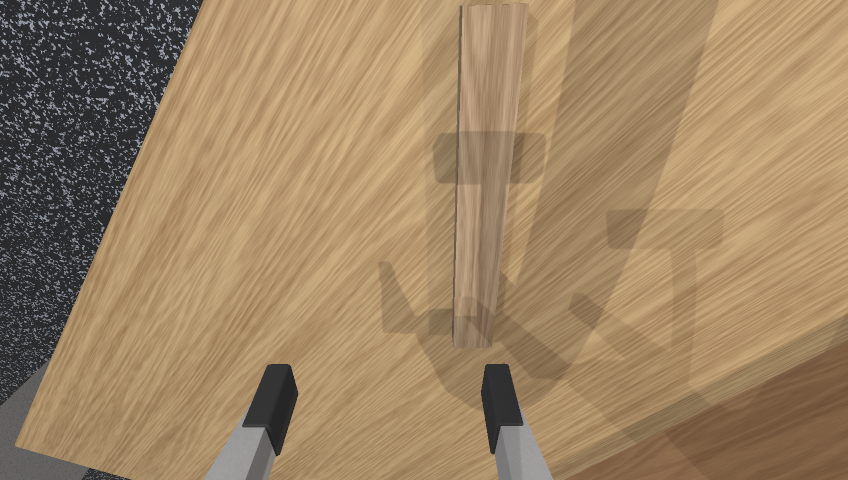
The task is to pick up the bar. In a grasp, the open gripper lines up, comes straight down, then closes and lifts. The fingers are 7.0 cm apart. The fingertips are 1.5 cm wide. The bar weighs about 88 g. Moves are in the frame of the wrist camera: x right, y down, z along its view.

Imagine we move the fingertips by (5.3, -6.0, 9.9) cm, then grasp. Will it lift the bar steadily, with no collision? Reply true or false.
false
